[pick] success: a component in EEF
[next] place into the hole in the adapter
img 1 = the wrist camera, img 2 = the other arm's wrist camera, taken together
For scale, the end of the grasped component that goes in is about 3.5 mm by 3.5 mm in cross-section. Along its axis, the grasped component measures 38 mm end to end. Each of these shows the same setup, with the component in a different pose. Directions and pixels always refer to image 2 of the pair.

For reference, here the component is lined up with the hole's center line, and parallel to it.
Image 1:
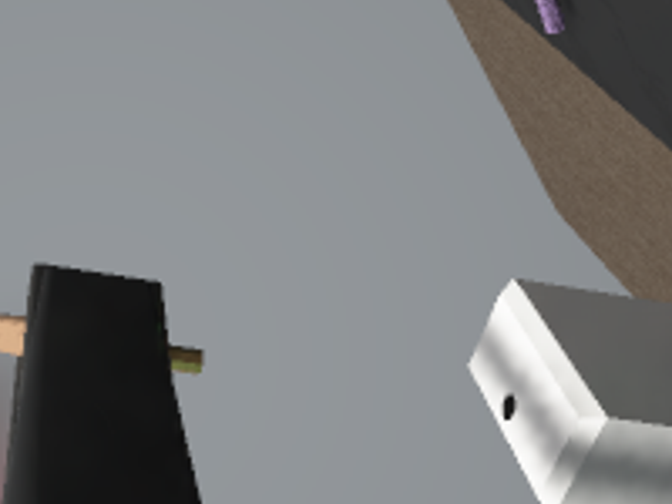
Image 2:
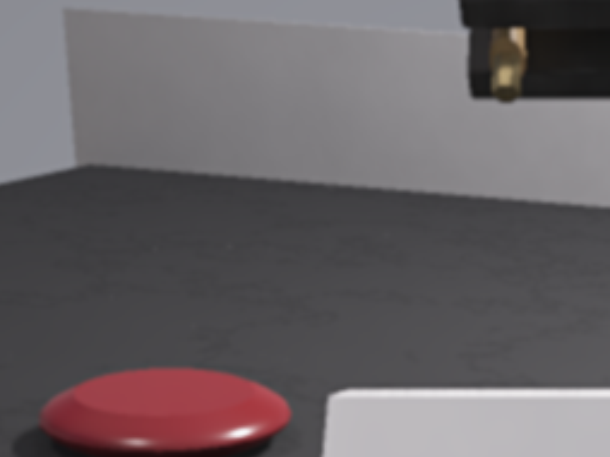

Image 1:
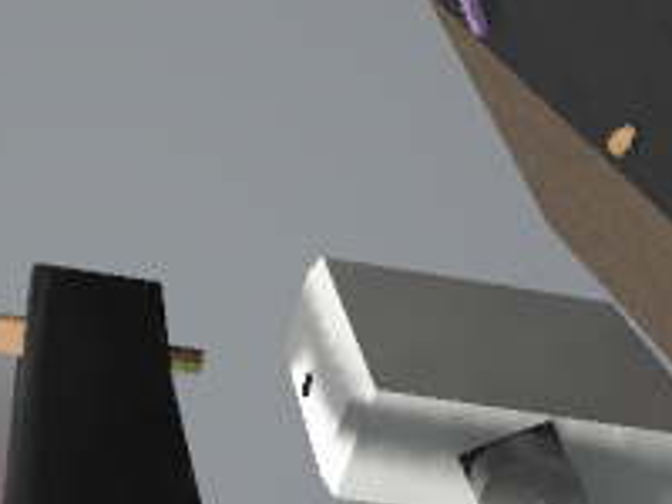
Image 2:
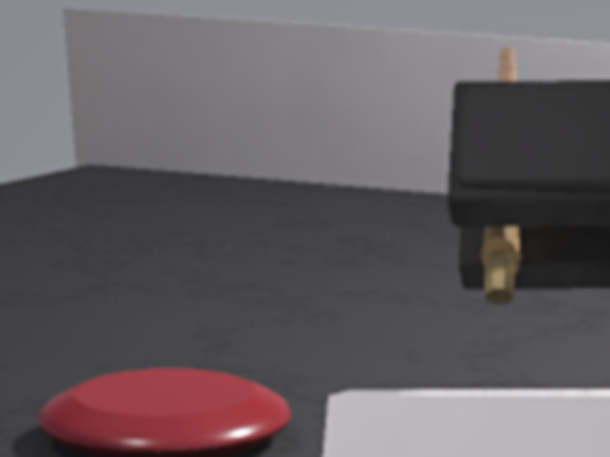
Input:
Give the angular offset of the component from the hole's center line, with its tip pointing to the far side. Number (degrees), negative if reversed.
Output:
0
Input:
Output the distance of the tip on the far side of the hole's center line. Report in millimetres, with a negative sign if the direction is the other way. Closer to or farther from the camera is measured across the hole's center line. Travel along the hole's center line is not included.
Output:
+1

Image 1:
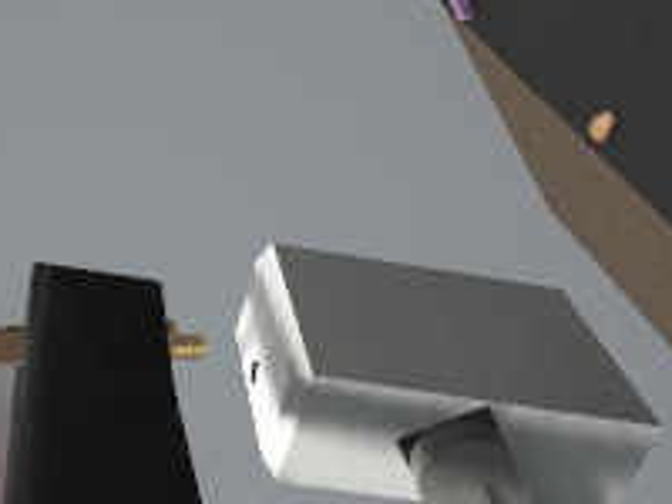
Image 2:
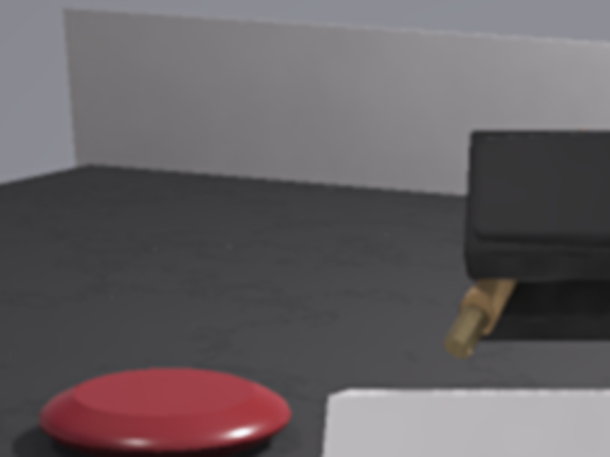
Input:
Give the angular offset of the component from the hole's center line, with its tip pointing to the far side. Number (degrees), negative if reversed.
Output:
-4

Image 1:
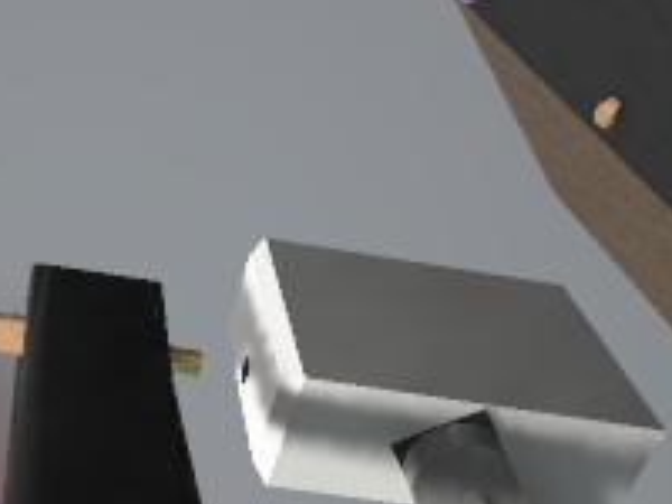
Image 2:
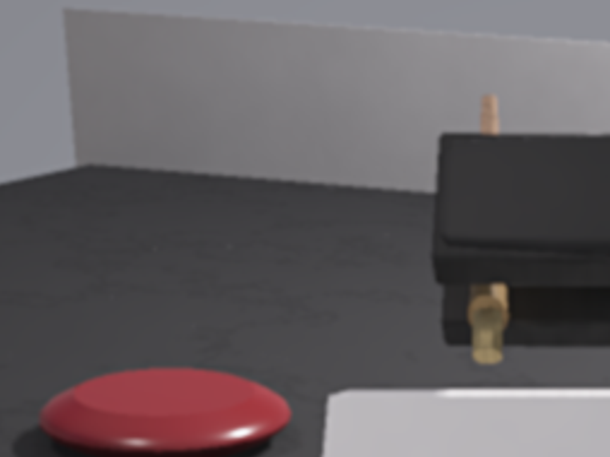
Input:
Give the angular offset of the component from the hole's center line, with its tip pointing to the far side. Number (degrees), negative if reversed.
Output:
0
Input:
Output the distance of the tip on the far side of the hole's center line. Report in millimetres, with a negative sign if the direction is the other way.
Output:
0

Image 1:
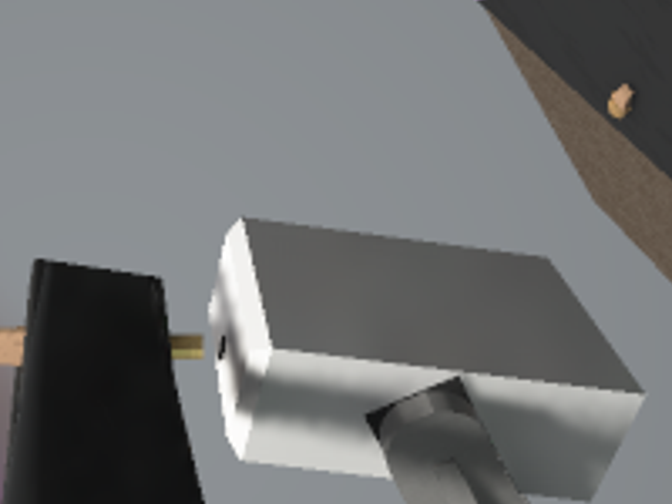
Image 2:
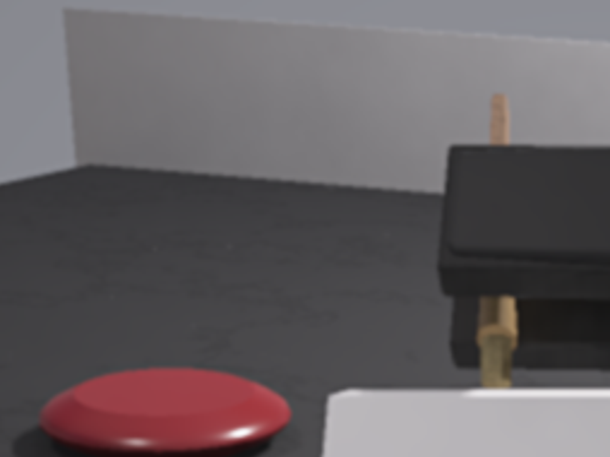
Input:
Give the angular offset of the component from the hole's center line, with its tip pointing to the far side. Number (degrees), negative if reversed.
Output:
+8
